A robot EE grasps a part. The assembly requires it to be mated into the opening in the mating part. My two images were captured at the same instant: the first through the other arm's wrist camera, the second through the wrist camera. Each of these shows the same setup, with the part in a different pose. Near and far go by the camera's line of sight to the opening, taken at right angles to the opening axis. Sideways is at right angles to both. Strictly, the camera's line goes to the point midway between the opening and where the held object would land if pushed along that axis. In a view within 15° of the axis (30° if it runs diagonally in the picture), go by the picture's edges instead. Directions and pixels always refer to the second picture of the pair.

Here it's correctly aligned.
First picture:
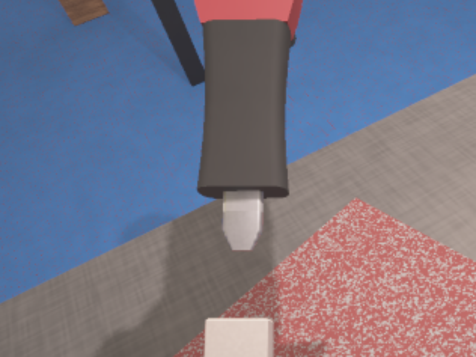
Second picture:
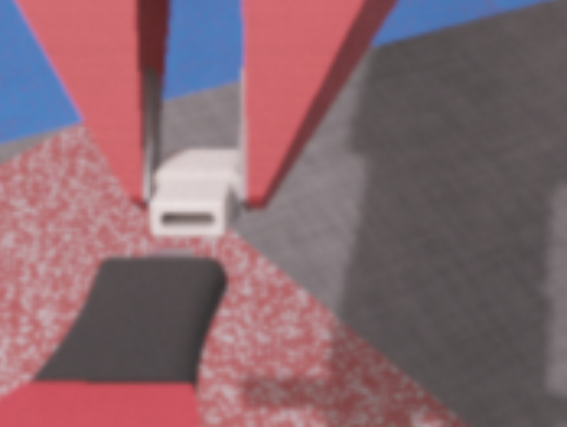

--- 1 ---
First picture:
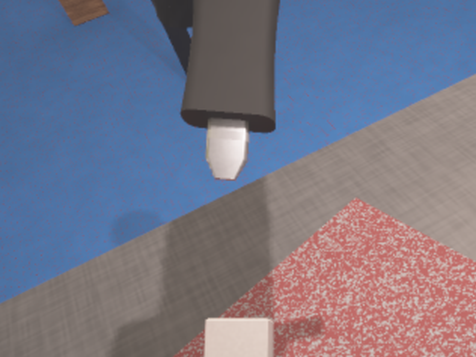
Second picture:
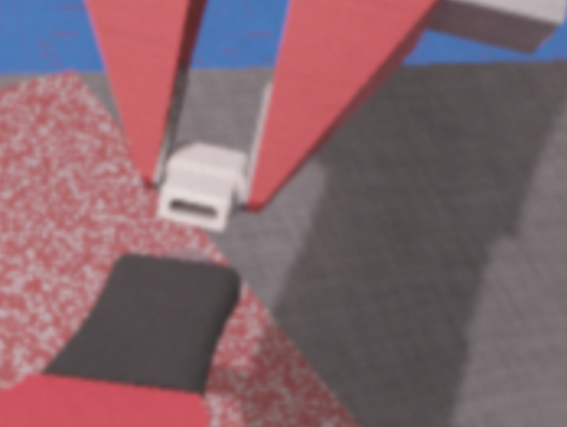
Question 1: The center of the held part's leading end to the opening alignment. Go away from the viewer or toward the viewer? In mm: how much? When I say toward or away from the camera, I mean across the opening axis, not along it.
3.3 mm away
